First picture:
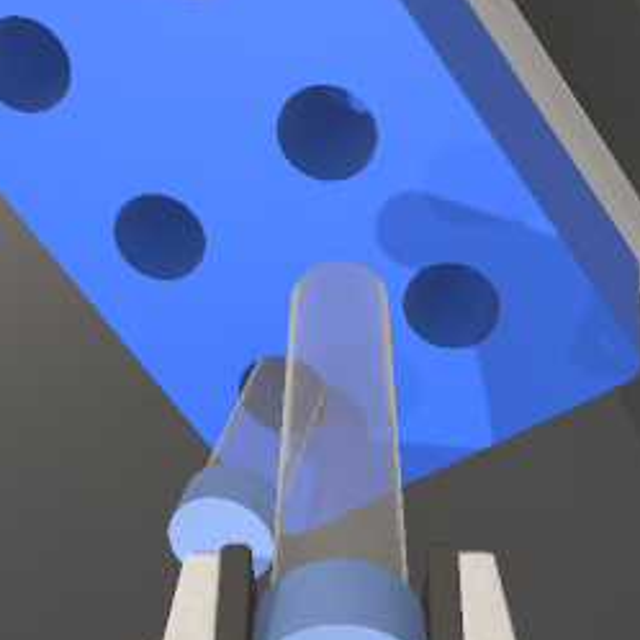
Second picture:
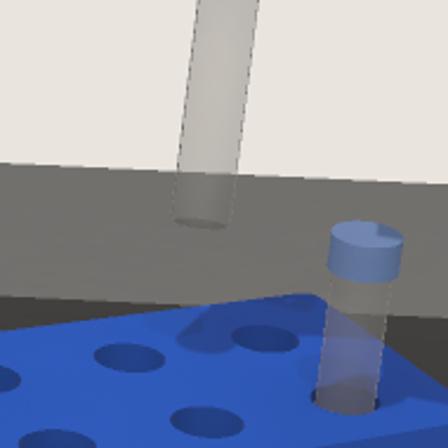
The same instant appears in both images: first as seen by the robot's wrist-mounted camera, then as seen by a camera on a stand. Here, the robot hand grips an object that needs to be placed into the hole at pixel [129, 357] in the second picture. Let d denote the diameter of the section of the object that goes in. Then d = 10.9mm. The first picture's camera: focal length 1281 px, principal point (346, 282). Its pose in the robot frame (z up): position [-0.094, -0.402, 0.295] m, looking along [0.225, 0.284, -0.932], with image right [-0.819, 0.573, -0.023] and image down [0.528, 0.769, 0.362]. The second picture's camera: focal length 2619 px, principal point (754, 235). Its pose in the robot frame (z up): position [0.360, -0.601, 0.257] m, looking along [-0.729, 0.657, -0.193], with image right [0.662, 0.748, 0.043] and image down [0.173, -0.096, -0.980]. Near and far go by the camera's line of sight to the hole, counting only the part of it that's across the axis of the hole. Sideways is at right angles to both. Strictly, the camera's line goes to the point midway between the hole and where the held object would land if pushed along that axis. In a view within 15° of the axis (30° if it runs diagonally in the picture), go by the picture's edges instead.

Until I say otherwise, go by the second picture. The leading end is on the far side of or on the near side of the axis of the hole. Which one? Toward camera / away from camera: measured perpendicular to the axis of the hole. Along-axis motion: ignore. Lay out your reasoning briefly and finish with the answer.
The second picture: leading end at (200, 223), hole at (129, 357)
The first picture: leading end at (339, 299), hole at (326, 133)
Let g be the gap along the axis, d the offset away from the second picture's camera, and s the offset to the right in the second picture
s ≈ 10.0 mm
In the second picture it looks 25.7 mm out along the axis: 0.91 g + 0.41 d = 25.7
In the first picture it looks 10.3 mm across the axis (right is positive): 0.85 d + 0.53 s = 10.3
Solving: g = 25.6 mm, d = 5.9 mm
So: far side
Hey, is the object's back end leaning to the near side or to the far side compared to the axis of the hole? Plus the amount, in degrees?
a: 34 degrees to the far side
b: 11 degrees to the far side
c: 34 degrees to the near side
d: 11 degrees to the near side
b
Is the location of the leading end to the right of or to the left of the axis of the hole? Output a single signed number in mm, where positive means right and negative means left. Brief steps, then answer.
Leading end at (200, 223), hole at (129, 357)
Gap along the axis ≈ 25.6 mm
Pushed straight in, it lands at (186, 350)
Its miss has a component of 55.2 px right
Scale that way ≈ 5.5 px/mm
Offset = 55.2 / 5.5 = 10.0 mm
So: 10.0
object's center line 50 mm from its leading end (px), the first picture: (339, 606)
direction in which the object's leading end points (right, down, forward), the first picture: [-0.01, -0.47, 0.88]
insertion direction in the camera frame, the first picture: [0.19, -0.46, 0.87]
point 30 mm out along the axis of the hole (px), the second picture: (145, 206)
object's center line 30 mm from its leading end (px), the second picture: (220, 63)
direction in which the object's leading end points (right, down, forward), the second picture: [-0.15, 0.98, 0.15]
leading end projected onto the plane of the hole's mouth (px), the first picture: (377, 206)
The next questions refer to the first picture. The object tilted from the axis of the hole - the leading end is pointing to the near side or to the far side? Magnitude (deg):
far side, 4 degrees
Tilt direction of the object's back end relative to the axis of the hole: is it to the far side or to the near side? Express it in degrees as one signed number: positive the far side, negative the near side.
-4
